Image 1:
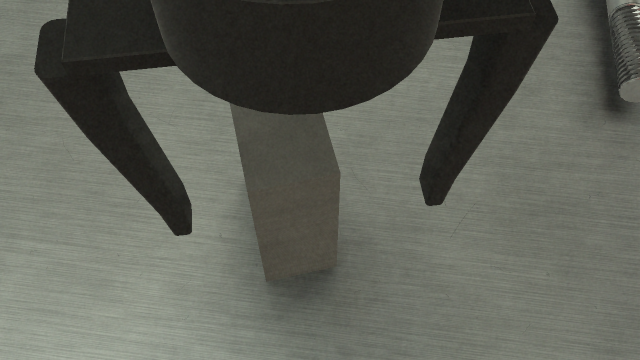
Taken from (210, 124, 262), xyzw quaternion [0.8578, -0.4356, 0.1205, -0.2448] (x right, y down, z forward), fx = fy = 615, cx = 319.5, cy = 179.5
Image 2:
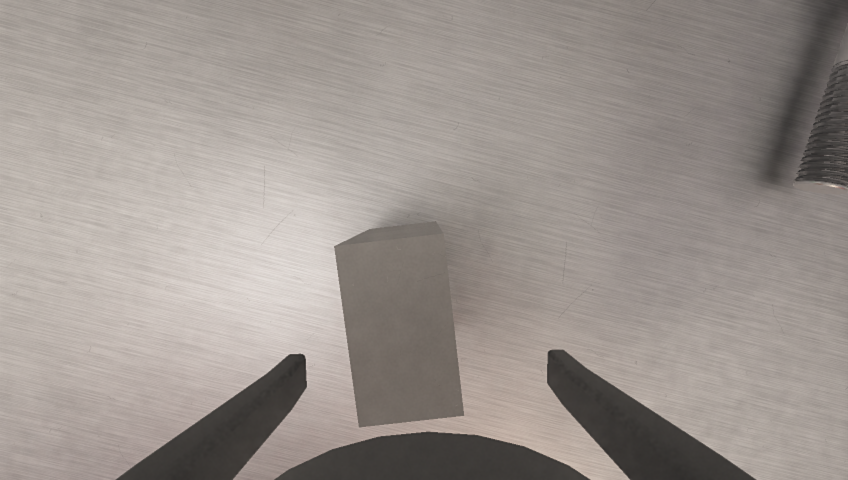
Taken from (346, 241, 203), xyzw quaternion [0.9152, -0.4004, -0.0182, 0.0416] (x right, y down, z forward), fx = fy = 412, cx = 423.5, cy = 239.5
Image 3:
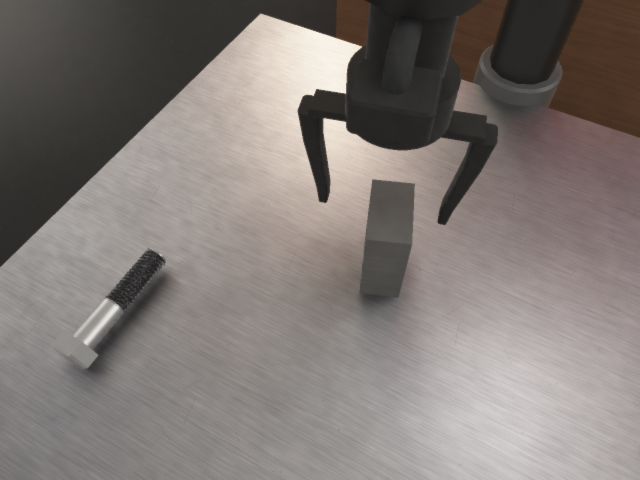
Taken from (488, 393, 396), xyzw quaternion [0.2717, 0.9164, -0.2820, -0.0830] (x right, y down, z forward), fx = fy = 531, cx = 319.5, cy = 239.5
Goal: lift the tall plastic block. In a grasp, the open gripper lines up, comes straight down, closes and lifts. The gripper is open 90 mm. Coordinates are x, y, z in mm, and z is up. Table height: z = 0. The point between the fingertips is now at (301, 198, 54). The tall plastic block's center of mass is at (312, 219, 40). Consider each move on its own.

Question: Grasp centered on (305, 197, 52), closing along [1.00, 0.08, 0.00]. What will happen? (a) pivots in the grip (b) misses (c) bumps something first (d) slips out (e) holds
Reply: d

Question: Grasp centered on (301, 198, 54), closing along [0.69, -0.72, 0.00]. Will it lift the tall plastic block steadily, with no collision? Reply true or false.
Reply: true

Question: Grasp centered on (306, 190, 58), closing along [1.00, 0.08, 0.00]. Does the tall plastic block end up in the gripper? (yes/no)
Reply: no

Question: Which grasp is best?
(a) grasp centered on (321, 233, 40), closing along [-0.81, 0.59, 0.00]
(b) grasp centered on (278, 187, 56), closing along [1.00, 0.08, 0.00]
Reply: (a)

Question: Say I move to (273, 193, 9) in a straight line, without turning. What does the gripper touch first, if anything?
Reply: Nothing

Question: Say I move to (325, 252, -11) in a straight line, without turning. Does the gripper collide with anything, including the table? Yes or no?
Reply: Yes

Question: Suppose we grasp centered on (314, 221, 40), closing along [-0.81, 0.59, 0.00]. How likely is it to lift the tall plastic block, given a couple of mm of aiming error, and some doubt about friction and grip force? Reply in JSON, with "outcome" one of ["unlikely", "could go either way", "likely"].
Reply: {"outcome": "likely"}

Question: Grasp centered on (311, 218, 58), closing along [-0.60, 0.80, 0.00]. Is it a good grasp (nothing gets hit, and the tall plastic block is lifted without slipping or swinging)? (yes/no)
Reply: yes

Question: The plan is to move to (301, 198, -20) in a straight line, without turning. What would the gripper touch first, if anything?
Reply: The table

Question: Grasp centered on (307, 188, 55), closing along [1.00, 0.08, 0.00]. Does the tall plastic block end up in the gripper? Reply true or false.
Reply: false
